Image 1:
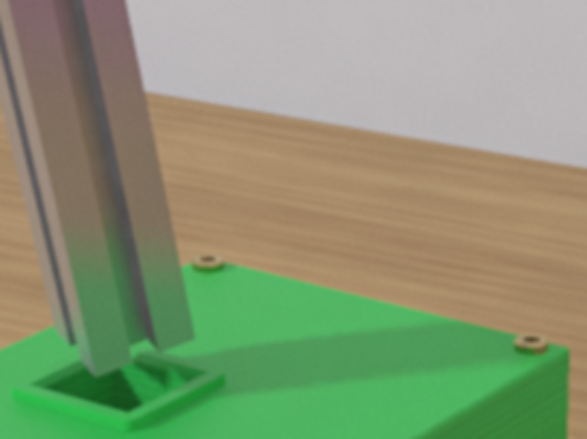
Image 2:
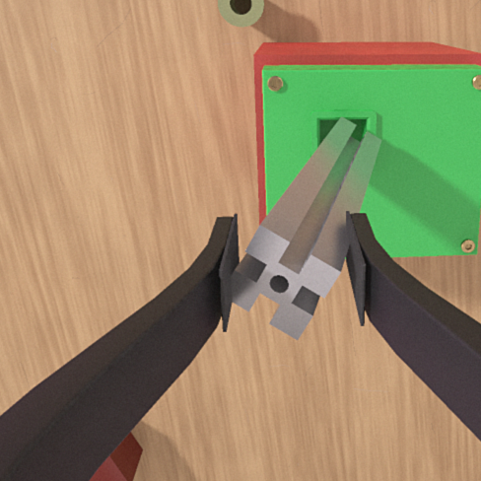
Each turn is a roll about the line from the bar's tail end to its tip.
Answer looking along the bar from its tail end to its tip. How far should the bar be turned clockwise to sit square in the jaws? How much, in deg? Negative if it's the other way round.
-29

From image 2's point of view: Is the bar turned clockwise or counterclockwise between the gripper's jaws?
clockwise

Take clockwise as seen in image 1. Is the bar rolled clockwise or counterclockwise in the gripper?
clockwise

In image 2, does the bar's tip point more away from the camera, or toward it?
away

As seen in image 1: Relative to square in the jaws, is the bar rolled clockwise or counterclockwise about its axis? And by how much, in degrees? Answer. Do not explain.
clockwise, 29 deg
